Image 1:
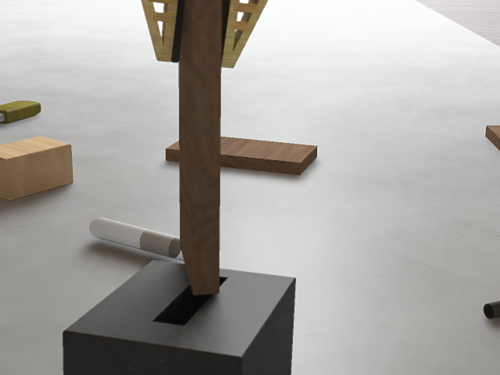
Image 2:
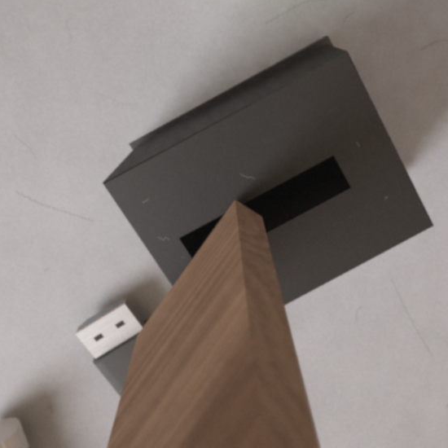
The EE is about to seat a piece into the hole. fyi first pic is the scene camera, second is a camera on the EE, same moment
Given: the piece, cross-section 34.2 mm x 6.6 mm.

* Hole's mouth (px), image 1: (193,297)
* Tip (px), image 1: (198,268)
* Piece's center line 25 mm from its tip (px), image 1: (198,180)
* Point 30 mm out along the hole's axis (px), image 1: (195,181)
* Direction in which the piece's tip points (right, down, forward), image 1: [-0.02, 0.95, 0.31]
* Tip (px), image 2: (199,275)
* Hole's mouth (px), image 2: (265,212)
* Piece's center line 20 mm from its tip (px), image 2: (195,329)
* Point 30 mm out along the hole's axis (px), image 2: (270,288)
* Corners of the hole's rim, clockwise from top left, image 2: (178,238), (333,155), (351,187), (199,269)
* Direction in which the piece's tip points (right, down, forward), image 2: [-0.18, -0.18, 0.97]
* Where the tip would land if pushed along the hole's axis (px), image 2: (200,272)
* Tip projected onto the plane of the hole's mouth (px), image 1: (198,273)
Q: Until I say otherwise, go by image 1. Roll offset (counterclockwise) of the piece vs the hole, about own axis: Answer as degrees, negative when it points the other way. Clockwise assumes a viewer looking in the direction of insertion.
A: 26
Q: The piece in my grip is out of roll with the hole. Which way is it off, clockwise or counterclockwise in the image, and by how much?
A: Counterclockwise, by 26°.
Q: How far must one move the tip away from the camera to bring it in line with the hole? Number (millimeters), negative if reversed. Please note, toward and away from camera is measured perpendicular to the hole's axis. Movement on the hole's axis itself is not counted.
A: -18
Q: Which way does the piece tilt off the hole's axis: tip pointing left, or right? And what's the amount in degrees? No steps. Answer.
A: 1° right
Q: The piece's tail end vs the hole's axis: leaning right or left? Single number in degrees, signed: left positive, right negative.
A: 1
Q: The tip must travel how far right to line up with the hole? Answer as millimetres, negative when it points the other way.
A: -1
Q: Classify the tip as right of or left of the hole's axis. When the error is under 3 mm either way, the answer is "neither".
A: neither
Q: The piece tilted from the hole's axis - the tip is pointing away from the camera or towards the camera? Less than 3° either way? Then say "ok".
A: Away
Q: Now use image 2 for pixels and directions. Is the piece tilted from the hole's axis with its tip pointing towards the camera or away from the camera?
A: Away
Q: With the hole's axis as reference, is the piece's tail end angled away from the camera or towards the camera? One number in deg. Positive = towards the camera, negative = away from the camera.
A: 3
